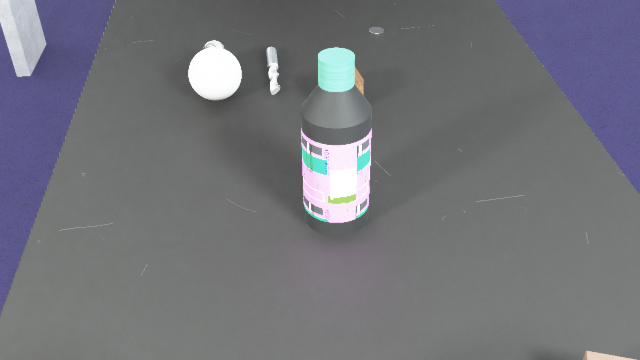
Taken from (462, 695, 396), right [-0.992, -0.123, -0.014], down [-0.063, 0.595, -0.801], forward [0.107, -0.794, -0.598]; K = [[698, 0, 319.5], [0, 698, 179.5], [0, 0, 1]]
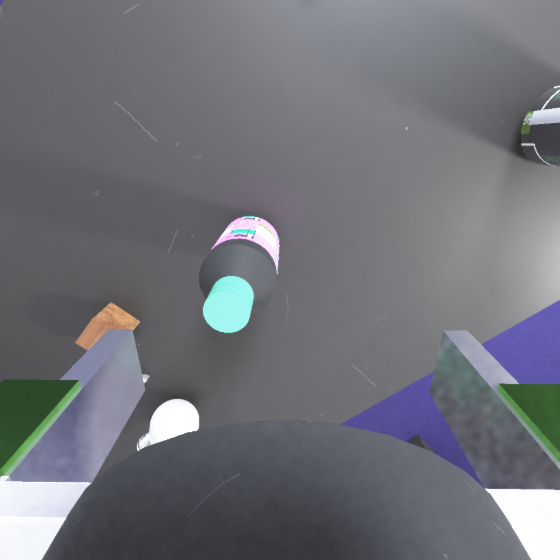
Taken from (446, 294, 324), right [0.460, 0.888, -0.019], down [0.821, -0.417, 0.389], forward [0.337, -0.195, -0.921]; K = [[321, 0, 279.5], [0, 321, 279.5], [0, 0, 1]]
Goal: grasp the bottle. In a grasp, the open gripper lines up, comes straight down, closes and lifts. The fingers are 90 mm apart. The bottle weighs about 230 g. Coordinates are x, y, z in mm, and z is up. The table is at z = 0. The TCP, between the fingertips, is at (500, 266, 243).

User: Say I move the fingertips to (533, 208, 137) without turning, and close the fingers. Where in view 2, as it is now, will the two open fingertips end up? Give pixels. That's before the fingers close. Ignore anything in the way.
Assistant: (166, 330) and (298, 331)

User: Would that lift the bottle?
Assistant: No.

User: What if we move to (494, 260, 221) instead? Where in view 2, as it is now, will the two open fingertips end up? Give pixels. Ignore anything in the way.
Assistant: (141, 315) and (387, 316)

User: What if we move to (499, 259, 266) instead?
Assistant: (74, 423) and (442, 427)
